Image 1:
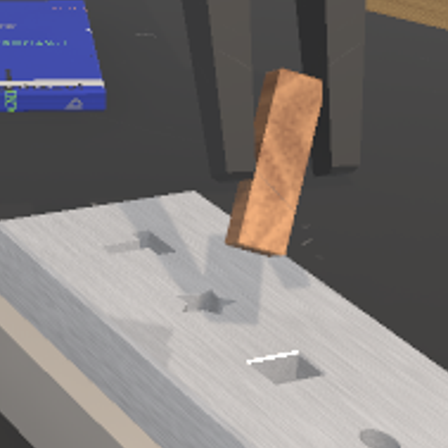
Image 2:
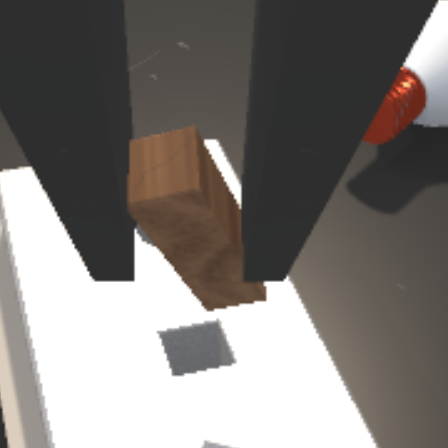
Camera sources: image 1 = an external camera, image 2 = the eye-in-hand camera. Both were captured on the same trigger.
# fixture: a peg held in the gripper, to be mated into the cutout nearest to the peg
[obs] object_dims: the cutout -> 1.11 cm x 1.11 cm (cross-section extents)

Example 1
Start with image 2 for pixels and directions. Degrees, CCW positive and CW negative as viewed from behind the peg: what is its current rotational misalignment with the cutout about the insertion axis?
-15.2°

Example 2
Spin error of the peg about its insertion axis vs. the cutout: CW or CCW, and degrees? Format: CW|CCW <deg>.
CW 15.2

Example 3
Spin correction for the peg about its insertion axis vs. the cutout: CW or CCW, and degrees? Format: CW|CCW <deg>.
CCW 15.2

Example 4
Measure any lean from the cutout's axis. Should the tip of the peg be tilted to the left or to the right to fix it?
The tip should be tilted to the left.

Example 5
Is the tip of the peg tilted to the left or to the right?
The tip is tilted to the right.

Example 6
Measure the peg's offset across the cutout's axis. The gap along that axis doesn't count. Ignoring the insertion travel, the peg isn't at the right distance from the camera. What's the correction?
Move it farther from the camera.

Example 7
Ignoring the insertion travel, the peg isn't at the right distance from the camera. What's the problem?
It's too close to the camera.

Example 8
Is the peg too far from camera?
No

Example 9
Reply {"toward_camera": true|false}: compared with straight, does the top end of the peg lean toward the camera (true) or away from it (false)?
{"toward_camera": true}

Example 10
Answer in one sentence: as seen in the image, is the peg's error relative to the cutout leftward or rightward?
Its error is rightward.

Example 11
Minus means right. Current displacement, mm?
-6.1 mm

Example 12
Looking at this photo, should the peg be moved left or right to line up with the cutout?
It should be moved left.
